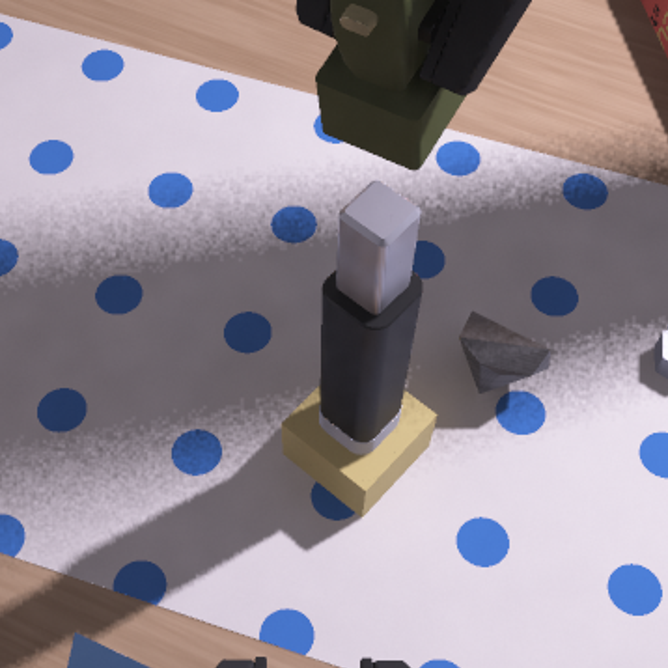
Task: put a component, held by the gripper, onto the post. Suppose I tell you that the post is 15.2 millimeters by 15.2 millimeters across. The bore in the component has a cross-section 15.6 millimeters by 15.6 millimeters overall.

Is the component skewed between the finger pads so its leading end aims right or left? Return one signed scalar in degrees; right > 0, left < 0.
4

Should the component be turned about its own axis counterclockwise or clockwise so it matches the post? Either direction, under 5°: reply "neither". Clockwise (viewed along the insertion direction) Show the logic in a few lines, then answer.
Across its leading end, its midline runs from [347, 91] to [444, 130]
Matched to the post, that would run from [352, 84] to [439, 138]
So it's rolled about 11° counterclockwise
So: clockwise

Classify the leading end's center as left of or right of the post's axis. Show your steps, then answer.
Leading end at [395, 110], post at [380, 209]
Gap along the axis ≈ 29.6 mm
Pushed straight on, it lands at [385, 205]
Its miss has a component of 4.4 px right
Scale that way ≈ 4.22 px/mm
Offset = 4.4 / 4.22 = 1.0 mm
So: right

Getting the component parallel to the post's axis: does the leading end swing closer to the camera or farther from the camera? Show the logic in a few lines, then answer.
If it were straight, the component would be seen about 45° from end-on
It's seen about 40° from end-on
Its top leans 45 - 40 = 5° closer to the camera, so its leading end points farther from the camera
So: closer

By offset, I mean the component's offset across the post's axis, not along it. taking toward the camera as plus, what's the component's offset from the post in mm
-1.3 mm

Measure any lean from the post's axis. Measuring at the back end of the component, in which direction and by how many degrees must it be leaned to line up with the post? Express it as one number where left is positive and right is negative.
-5°

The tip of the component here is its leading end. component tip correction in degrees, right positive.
-5

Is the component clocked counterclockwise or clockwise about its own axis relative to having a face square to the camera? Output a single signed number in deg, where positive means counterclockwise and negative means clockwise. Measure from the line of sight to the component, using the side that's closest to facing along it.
-30
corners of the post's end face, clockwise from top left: [343, 211], [377, 179], [417, 207], [383, 239]
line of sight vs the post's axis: 39°
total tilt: 7°
